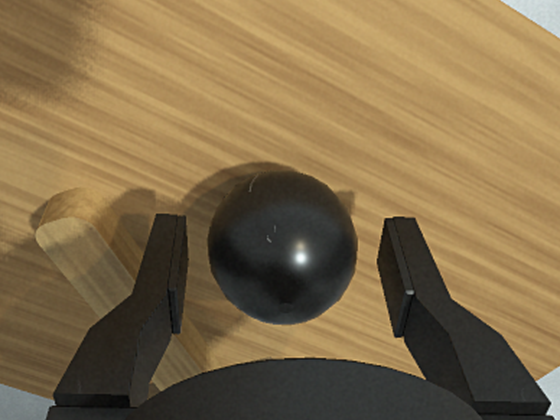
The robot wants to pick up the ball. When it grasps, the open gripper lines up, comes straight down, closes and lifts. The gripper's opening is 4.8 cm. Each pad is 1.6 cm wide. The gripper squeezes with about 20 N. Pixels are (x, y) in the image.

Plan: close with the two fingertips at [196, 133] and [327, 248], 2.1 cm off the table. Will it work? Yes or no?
No
